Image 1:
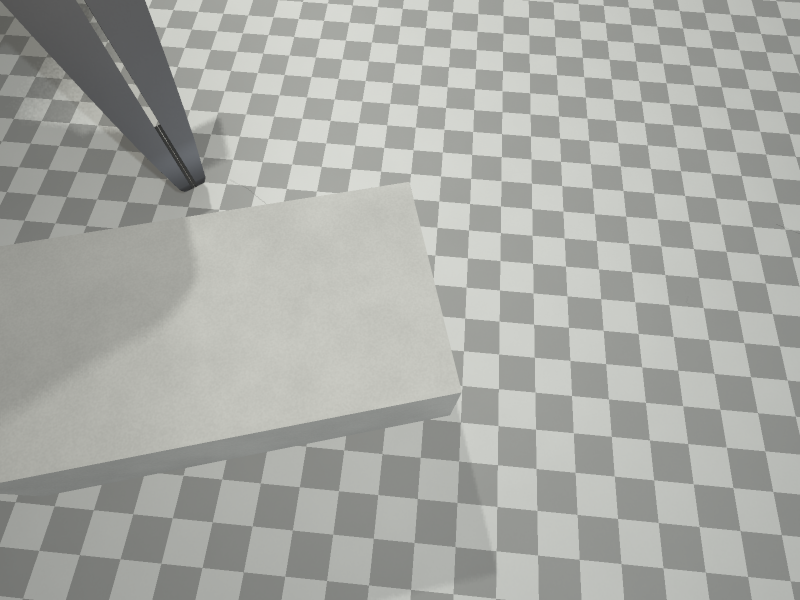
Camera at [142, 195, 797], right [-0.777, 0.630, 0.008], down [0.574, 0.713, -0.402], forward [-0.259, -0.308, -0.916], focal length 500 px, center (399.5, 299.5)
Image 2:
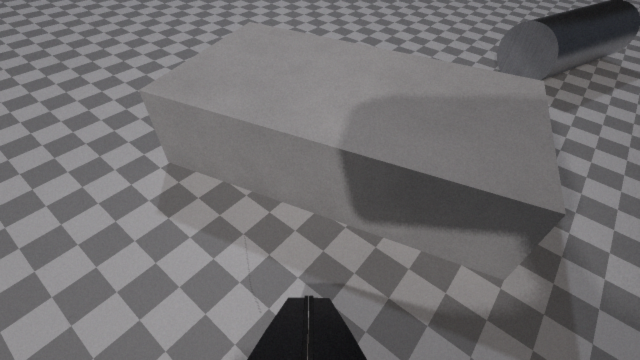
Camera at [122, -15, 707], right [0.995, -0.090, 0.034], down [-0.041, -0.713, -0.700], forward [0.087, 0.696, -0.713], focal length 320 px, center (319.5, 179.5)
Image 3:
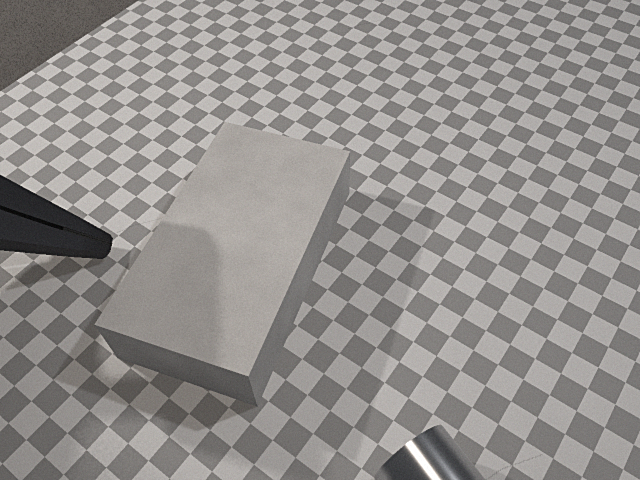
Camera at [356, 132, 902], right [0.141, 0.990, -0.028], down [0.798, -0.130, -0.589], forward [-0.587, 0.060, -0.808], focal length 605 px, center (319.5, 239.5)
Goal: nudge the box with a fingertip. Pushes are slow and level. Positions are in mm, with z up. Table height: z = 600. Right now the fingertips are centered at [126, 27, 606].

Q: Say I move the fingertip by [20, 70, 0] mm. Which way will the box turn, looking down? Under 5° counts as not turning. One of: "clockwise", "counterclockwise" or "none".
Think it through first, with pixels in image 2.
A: The push goes from [308, 307] to [339, 158].
In image 2, it goes mostly up.
The center of mass is at [349, 122]. Projected to the push's height, it's at [346, 145].
The push's line passes through the center of mass.
Pushing up, through the center of mass, slides it with almost no turn.
Answer: none
